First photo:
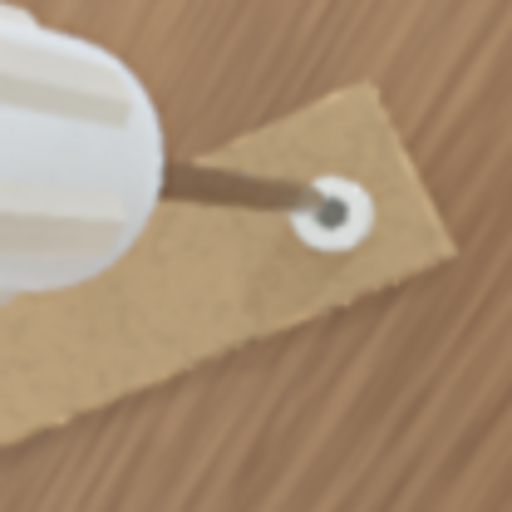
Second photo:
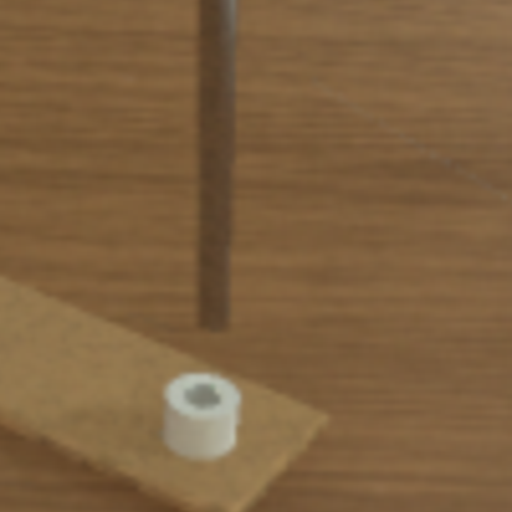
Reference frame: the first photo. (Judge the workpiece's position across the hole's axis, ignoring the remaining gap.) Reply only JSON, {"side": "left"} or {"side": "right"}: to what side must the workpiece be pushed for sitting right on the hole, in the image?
{"side": "right"}
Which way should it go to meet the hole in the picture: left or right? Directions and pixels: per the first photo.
Right
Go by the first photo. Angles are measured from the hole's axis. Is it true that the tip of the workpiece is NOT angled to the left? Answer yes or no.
yes
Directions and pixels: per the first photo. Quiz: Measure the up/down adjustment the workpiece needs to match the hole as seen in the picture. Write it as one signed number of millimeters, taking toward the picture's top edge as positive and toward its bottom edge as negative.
-1.2 mm
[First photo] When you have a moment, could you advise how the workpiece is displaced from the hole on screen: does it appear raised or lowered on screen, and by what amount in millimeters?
Raised, 1.2 mm
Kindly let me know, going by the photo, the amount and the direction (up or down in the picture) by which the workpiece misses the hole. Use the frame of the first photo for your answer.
Up, 1.2 mm
